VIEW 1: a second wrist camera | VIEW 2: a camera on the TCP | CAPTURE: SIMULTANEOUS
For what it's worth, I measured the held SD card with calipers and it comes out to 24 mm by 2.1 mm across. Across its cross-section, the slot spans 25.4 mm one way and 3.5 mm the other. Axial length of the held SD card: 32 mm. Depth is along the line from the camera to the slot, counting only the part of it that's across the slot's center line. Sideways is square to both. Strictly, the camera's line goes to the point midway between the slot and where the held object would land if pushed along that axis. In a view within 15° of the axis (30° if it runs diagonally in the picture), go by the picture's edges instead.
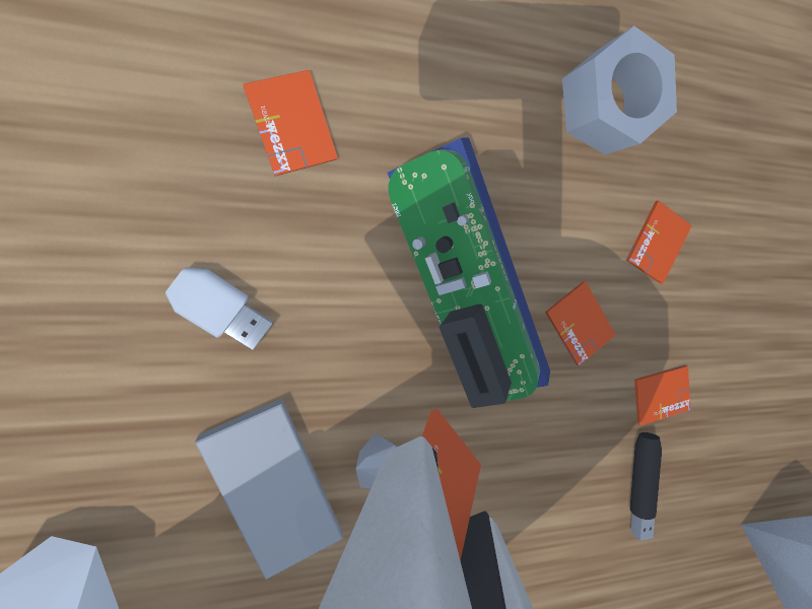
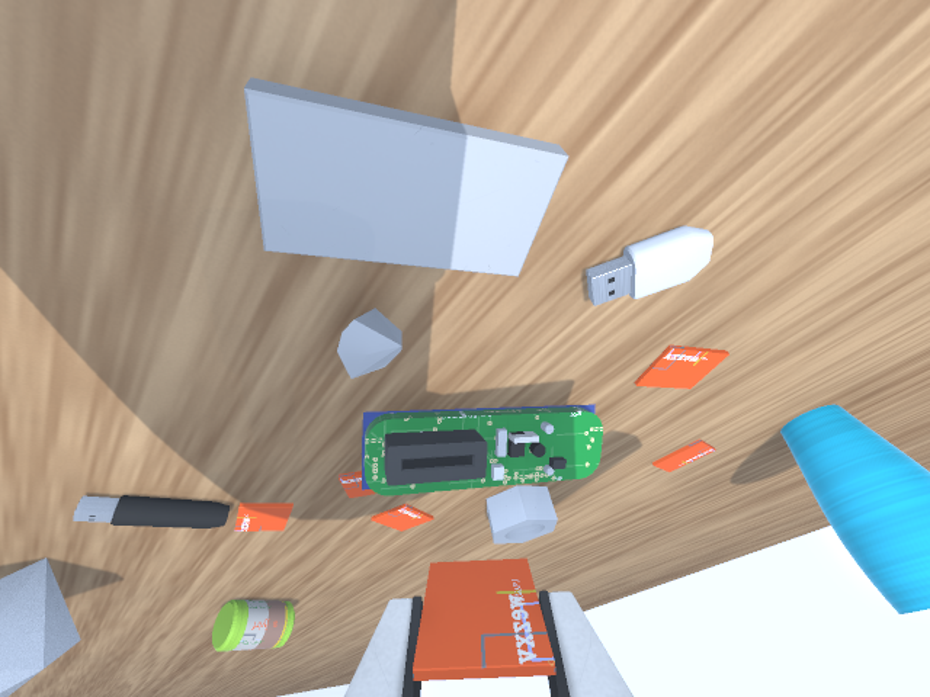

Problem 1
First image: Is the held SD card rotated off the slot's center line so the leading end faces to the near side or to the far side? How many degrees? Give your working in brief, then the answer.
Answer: If it were straight, the held SD card would be seen about 41° from end-on
It's seen about 57° from end-on
Its back end leans 57 - 41 = 16° to the far side, so its leading end points to the near side
Answer: near side, 16°
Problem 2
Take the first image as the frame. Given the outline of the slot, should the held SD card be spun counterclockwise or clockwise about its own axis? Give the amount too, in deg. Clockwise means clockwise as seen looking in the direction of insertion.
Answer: clockwise, 5°
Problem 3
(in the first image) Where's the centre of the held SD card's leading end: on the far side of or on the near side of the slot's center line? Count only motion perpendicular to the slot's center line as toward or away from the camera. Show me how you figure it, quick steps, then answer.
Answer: The first image: leading end at (457, 437), slot at (472, 364)
The second image: leading end at (478, 564), slot at (438, 463)
Let g be the gap along the axis, d the offset away from the first image's camera, and s the offset to the right in the first image
s ≈ 4.9 mm
In the first image it looks 19.6 mm out along the axis: 0.53 g + 0.85 d - 0.02 s = 19.6
In the second image it looks 26.2 mm out along the axis: 0.44 g - 0.83 d + 0.34 s = 26.2
Solving: g = 45.7 mm, d = -5.3 mm
Answer: near side
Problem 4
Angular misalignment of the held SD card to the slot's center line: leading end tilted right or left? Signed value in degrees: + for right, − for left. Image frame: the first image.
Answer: -6
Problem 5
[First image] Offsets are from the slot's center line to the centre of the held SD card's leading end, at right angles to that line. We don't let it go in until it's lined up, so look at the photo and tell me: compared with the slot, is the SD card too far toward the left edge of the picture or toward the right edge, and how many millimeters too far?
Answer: Toward the right edge, 4.9 mm
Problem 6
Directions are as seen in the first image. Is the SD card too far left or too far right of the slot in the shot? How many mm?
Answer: Right, 4.9 mm
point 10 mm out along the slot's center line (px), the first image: (466, 378)
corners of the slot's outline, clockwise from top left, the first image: (456, 335), (465, 333), (488, 393), (479, 394)
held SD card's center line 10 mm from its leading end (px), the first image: (448, 470)
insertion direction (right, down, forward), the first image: [0.36, -0.35, 0.86]
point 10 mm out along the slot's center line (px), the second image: (445, 475)
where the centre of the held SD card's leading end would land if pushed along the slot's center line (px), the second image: (440, 481)
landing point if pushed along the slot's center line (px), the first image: (490, 359)
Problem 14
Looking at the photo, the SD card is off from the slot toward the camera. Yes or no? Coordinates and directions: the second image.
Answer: No
